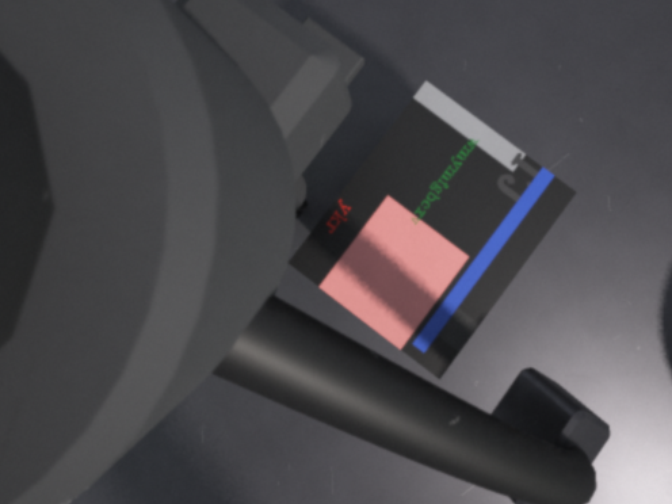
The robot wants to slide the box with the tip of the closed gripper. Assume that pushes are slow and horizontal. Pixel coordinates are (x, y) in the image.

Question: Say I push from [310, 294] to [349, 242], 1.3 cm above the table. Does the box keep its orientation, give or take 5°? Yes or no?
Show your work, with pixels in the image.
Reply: In the image, it goes mostly up.
The center of mass is at [422, 223]. Projected to the push's height, it's at [417, 222].
The push's line passes left of the center of mass.
Pushing up, left of the center of mass, turns it clockwise.
Answer: No
